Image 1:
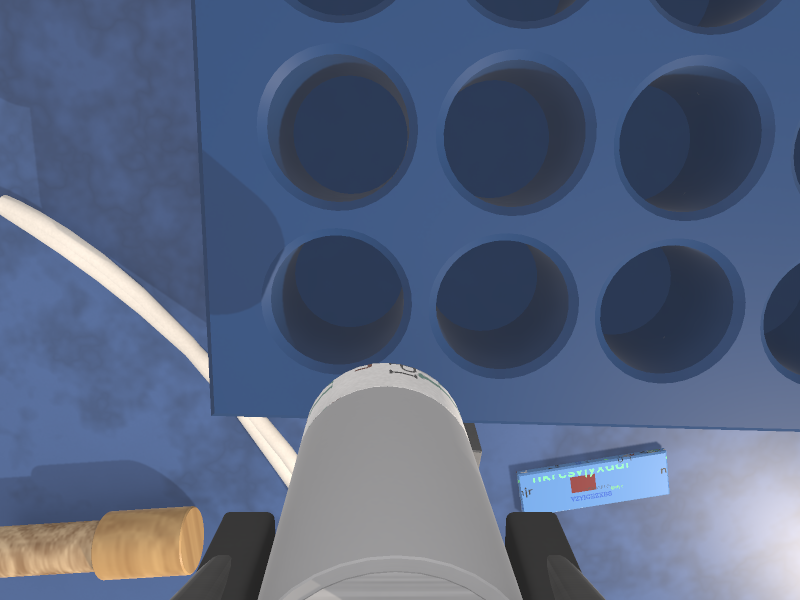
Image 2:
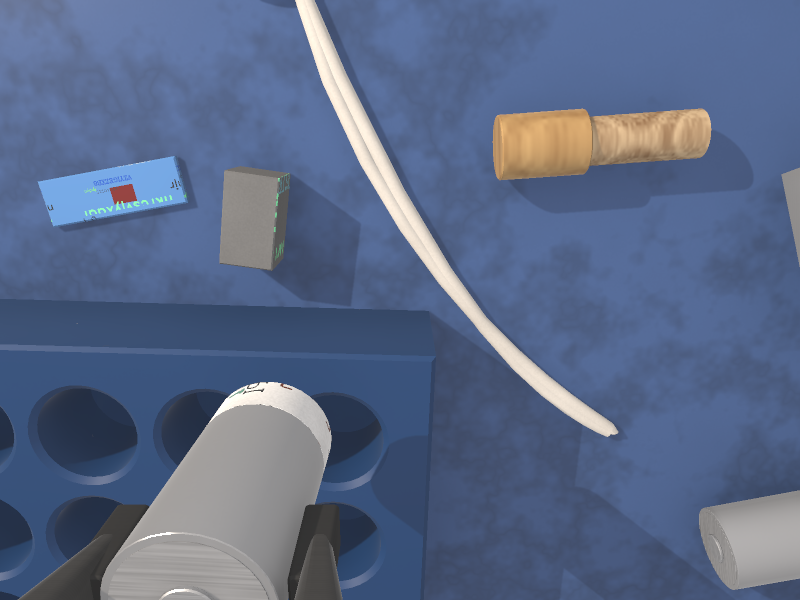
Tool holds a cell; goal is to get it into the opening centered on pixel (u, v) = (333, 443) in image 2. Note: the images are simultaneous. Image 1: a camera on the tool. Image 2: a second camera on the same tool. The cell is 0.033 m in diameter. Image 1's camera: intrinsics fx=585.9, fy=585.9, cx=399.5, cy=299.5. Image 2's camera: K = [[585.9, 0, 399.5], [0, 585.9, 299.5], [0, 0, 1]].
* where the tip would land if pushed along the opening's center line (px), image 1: [387, 381]
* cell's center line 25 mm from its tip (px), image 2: [247, 489]
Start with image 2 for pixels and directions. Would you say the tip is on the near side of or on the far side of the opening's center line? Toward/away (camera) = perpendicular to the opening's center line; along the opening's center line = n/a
near side
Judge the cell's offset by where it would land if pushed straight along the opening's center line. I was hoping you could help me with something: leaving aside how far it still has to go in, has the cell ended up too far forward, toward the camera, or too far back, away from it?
forward
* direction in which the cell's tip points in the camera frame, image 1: [-0.04, -0.22, 0.97]
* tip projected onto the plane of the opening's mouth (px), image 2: [292, 386]
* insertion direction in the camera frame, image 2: [0.00, -0.29, 0.96]
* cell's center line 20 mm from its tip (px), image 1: [385, 488]
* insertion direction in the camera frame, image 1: [0.00, -0.23, 0.97]
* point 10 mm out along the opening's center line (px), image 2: [330, 459]
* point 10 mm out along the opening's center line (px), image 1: [332, 313]
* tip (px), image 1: [384, 437]
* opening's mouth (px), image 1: [336, 303]
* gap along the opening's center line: 0.0316 m
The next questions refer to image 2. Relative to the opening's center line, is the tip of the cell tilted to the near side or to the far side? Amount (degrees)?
1.3° to the near side
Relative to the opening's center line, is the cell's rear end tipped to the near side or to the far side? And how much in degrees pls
1.3° to the far side
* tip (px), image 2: [272, 435]
